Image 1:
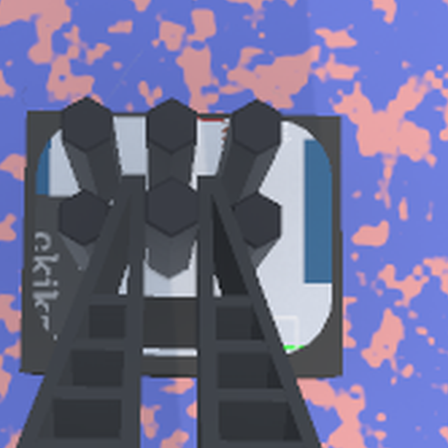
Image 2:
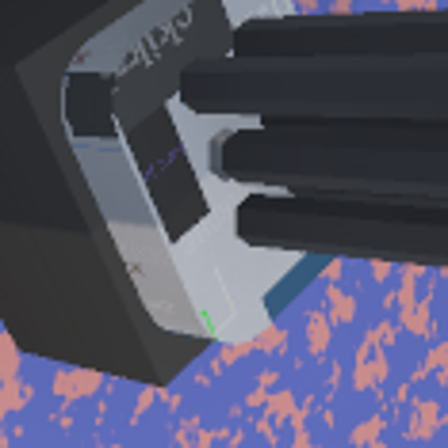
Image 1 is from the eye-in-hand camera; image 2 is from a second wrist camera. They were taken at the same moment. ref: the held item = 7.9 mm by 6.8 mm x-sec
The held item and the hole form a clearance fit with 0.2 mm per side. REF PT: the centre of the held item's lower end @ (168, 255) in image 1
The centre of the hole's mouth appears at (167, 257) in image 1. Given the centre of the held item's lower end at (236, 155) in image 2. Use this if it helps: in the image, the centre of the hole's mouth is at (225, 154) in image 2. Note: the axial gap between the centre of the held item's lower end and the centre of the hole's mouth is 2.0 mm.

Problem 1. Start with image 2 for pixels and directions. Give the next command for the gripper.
It's lined up and straight, so slide it straight in.
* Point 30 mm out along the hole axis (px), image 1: (169, 236)
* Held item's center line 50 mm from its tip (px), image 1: (171, 216)
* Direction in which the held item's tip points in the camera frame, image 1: [-0.02, 0.12, 0.99]
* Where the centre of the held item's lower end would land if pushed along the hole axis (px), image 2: (226, 155)
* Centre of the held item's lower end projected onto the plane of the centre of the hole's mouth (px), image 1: (168, 257)
